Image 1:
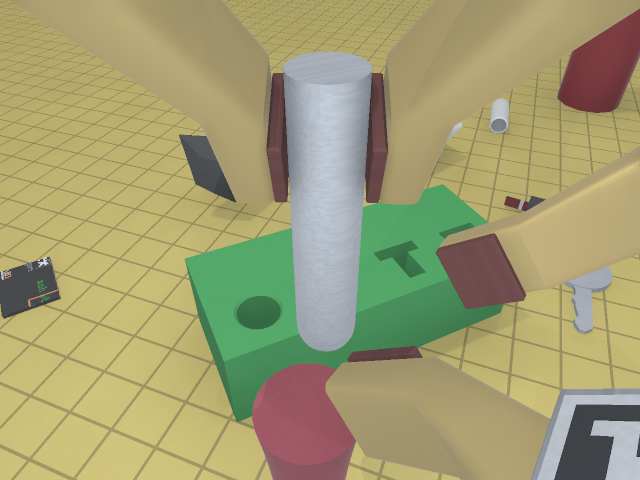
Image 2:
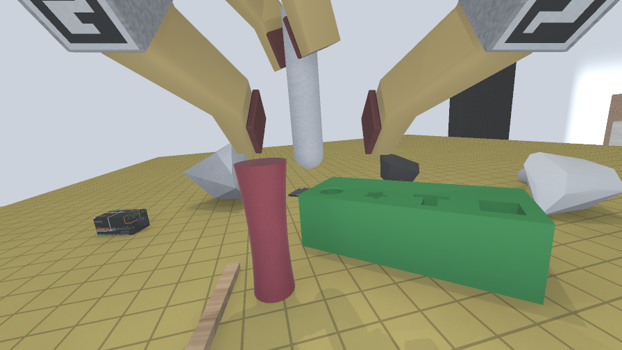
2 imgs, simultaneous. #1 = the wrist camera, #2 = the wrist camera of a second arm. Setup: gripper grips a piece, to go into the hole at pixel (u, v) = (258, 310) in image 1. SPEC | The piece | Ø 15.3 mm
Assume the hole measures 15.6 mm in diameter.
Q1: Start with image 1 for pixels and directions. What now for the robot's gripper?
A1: Move the piece 20.0 mm to the left and 33.8 mm away from the viewer. Then slide it straight in.
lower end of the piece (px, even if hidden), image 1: (325, 339)
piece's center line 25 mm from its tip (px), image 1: (326, 273)
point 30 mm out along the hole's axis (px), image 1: (250, 246)
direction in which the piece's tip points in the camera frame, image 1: [0.00, 0.76, 0.65]
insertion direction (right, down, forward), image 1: [0.00, 0.76, 0.65]
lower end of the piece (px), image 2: (309, 168)
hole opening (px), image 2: (331, 190)
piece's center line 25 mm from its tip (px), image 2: (305, 118)
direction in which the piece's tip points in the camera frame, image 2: [0.07, 0.98, 0.20]
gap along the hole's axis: 24.0 mm
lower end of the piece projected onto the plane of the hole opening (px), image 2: (312, 211)
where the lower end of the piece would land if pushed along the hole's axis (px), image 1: (325, 389)

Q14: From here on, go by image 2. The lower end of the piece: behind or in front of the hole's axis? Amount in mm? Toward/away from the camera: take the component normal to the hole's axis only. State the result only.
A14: 37.4 mm in front
